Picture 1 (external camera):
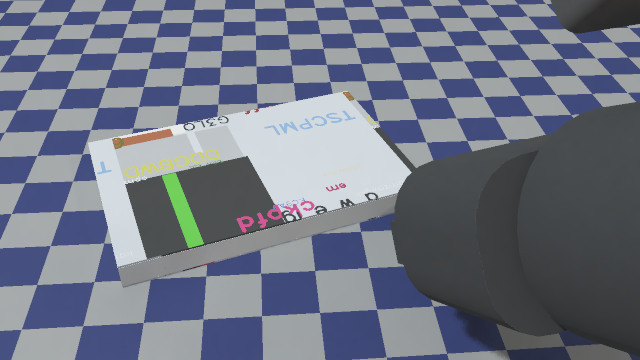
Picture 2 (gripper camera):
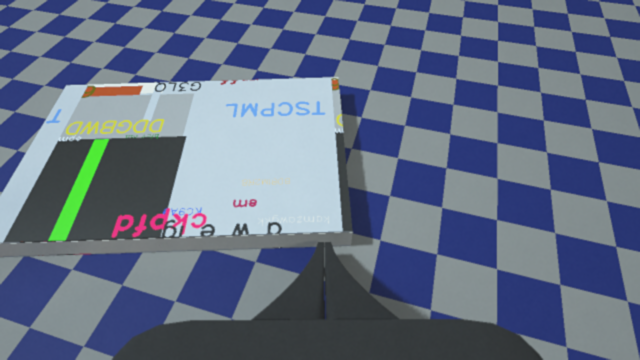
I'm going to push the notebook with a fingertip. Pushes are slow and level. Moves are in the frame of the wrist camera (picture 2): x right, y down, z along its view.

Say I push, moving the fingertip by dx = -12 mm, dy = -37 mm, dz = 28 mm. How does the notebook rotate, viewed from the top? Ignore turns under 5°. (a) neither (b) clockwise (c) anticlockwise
c
